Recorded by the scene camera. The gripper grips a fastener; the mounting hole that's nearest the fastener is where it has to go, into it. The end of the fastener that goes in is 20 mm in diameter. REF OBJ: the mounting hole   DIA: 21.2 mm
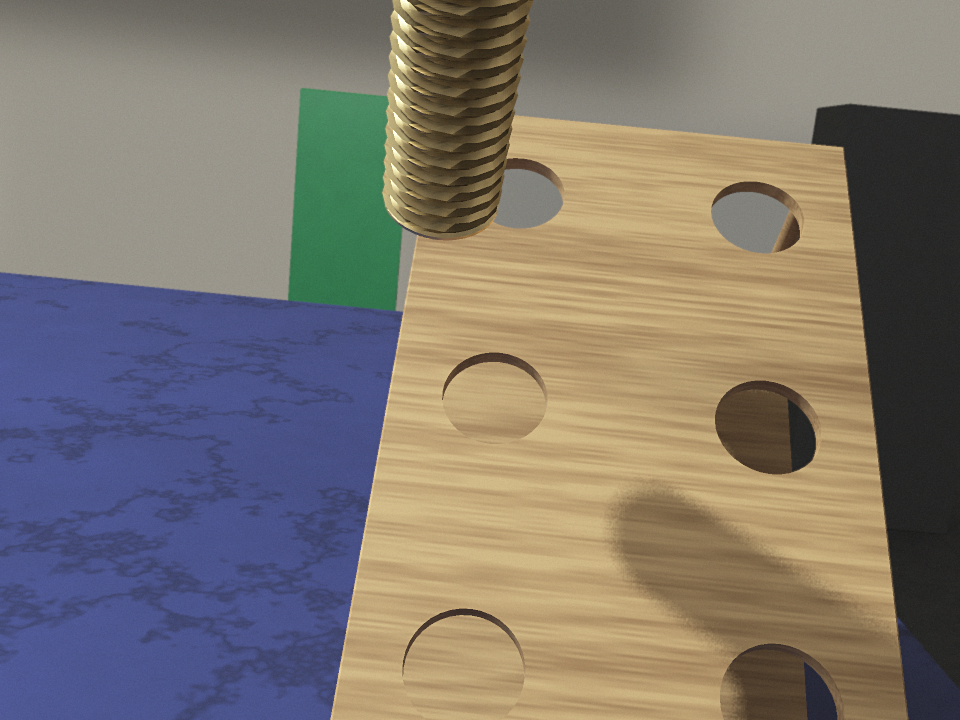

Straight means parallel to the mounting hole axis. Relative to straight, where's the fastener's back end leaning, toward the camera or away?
It's leaning away from the camera.
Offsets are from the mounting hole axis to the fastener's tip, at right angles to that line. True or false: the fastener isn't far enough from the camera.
False
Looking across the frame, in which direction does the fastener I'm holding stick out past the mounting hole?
To the left.
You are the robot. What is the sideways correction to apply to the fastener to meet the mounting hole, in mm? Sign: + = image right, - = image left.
+11.1 mm
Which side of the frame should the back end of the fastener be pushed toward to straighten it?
Left
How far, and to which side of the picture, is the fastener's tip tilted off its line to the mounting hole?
4° to the left
